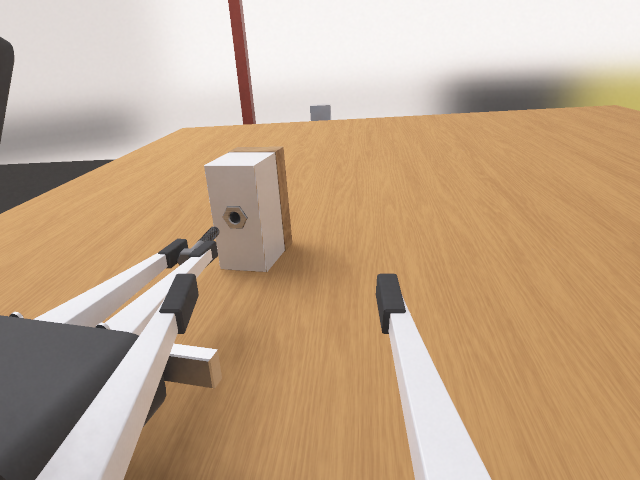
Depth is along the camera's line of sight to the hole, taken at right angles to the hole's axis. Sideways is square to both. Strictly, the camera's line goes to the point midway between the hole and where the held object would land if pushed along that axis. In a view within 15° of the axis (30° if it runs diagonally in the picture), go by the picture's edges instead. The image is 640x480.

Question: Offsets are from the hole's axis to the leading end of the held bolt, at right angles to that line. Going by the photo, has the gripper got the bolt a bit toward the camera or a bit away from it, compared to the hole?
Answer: A bit toward the camera, 3.1 mm.
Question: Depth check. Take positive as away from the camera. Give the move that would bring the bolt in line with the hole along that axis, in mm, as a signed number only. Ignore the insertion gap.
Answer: +3.1
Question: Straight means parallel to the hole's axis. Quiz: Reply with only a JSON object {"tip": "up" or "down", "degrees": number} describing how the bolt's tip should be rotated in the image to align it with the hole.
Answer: {"tip": "down", "degrees": 5}
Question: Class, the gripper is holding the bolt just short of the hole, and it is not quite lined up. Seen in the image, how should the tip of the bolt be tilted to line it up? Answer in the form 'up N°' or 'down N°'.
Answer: down 5°
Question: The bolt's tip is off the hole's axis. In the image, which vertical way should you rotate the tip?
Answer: Down
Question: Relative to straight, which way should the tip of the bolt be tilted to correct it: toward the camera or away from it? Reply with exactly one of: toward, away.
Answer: toward
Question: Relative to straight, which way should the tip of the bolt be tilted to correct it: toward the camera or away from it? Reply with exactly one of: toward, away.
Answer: toward
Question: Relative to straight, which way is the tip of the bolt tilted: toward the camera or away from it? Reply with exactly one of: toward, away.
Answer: away
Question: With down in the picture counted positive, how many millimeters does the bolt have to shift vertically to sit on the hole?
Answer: 1.2 mm
